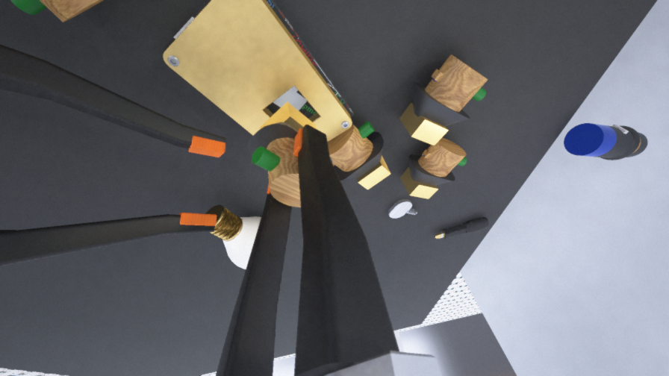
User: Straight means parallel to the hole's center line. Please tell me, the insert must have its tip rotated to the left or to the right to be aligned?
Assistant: To the right.
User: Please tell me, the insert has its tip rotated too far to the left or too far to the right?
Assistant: Too far to the left.
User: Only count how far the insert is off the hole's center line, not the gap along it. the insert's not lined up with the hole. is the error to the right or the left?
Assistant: to the left
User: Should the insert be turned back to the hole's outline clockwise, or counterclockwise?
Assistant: clockwise
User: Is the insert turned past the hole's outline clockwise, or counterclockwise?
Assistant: counterclockwise
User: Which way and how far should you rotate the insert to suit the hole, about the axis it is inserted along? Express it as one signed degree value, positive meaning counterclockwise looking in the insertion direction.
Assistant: -5°
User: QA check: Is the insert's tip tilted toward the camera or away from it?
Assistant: The tip is tilted 2° toward the camera.
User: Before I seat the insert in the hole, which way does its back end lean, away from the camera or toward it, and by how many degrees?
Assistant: Away from the camera, by 2 degrees.
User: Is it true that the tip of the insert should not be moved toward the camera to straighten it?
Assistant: Yes
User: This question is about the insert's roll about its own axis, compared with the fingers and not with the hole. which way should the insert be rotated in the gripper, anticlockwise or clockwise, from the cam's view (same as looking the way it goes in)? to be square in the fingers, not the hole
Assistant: anticlockwise
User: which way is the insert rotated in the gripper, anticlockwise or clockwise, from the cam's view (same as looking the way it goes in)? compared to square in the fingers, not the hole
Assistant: clockwise
